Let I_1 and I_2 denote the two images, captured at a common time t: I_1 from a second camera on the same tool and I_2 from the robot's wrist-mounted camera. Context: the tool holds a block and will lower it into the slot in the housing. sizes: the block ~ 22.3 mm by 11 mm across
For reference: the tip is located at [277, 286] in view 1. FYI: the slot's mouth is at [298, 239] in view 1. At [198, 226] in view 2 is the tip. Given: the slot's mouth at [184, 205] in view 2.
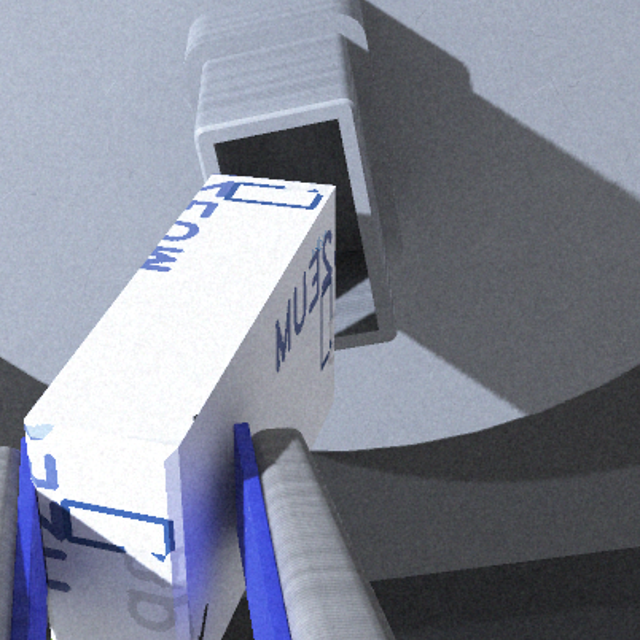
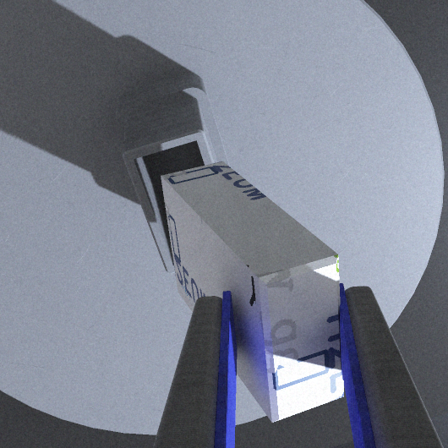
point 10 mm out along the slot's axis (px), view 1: [300, 288]
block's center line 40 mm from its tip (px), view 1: [113, 560]
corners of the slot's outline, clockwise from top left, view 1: [213, 143], [338, 118], [379, 330], [262, 349]
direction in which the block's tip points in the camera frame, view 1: [0.39, -0.50, 0.77]
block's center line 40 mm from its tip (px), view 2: [302, 339]
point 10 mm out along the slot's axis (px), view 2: [187, 230]
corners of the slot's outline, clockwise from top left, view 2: [133, 159], [196, 140], [231, 248], [173, 265]
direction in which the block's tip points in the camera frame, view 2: [-0.40, -0.37, 0.84]
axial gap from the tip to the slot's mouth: 9.5 mm
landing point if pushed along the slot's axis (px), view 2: [195, 203]
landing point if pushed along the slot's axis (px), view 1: [277, 240]

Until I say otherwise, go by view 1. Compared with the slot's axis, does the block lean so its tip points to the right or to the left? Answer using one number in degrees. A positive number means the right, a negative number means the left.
+17

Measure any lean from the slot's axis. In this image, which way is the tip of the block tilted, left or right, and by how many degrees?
Right, 17 degrees

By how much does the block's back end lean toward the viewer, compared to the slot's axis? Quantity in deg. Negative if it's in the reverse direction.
-2

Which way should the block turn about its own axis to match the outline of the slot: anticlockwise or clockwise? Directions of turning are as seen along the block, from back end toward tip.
anticlockwise

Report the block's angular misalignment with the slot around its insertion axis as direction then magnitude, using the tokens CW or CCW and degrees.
CW 11

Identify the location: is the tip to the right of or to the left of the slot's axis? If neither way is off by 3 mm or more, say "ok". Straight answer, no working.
ok

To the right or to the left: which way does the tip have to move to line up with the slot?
right

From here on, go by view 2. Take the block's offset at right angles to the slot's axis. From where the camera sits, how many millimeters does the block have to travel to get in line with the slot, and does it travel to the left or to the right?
2.0 mm, to the left

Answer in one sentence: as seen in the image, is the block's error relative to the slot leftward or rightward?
Its error is rightward.
